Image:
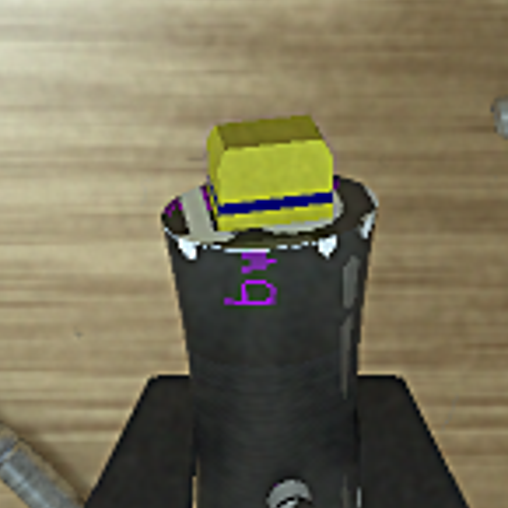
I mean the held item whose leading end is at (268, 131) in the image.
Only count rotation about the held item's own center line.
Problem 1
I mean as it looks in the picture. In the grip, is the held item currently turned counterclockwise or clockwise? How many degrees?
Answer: 11° counterclockwise
